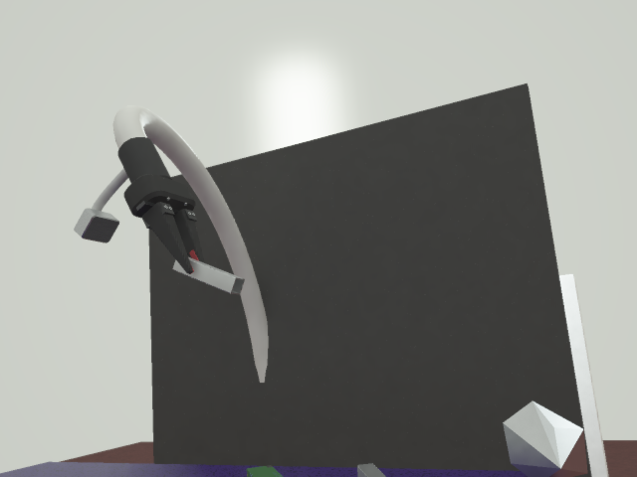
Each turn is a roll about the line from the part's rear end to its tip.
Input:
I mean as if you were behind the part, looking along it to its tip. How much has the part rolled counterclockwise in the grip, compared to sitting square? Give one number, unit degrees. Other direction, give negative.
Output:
1
